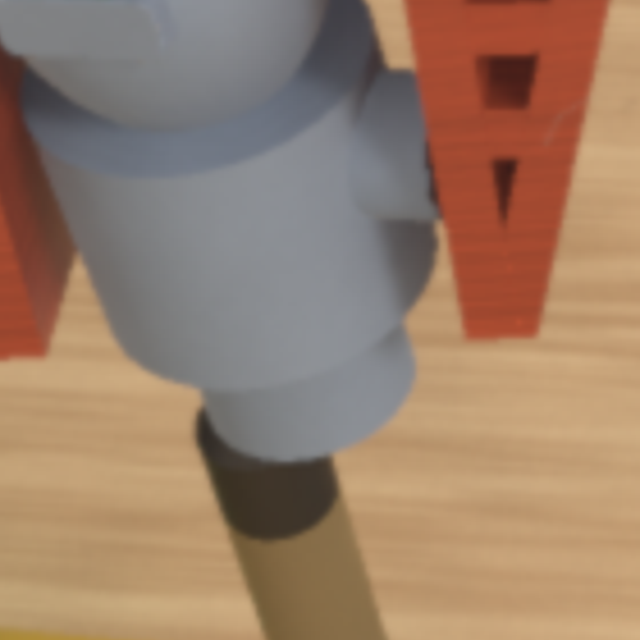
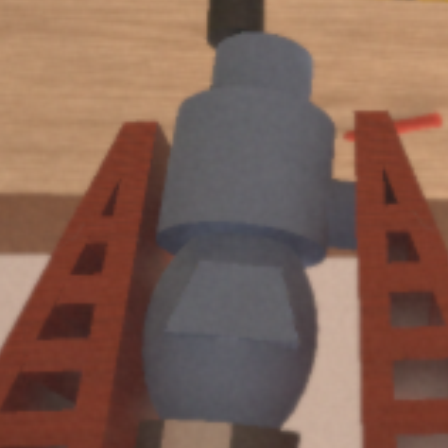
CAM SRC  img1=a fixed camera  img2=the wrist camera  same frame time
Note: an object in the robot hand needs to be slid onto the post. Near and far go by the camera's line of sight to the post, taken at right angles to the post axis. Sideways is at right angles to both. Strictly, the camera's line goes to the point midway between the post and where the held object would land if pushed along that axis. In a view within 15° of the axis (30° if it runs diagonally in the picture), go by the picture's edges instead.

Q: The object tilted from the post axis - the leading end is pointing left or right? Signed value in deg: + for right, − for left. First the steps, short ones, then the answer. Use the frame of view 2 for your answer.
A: Leading end at [265, 58]
30 mm back along its center line: [235, 306]
If it were straight, that would be at [259, 311]
The difference has a component of 24.0 px left
At about 9.54 px/mm, that's 24.0 / 9.54 = 2.5 mm
Its rear end leans asin(2.5 / 30) = 5° that way, so its leading end points right
=> 5

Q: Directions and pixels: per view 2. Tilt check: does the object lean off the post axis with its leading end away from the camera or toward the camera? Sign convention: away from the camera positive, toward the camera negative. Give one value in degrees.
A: 5

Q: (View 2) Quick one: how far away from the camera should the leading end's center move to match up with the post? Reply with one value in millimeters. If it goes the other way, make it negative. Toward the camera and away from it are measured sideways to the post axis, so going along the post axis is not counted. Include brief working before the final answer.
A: View 2: leading end at [265, 58], post at [234, 53]
View 1: leading end at [313, 387], post at [249, 402]
Let g be the gap along the axis, d the offset away from view 2's camera, and s the offset to the right in view 2
s ≈ 3.6 mm
In view 2 it looks 0.3 mm out along the axis: 0.9 g + 0.44 d - 0.01 s = 0.3
In view 1 it looks -0.3 mm out along the axis: 0.66 g - 0.65 d - 0.37 s = -0.3
Solving: g = 0.8 mm, d = -0.8 mm
=> 0.8

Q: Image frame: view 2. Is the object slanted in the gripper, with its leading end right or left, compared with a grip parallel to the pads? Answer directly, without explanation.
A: right

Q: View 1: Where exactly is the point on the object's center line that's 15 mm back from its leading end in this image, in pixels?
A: [242, 187]

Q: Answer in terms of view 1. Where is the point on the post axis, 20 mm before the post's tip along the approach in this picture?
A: [169, 158]

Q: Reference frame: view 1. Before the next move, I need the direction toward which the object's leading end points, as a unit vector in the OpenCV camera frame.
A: [0.11, 0.70, 0.71]

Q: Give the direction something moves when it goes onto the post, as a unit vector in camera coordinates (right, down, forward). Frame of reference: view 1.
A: [0.04, 0.63, 0.78]

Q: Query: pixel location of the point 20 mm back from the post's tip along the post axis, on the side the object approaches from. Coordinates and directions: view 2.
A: [228, 215]

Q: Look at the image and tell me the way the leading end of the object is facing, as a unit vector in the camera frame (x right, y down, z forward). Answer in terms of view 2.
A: [0.06, -0.92, 0.39]

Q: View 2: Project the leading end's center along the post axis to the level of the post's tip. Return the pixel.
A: [265, 52]

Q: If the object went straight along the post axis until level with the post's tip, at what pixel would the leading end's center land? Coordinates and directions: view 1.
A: [315, 396]
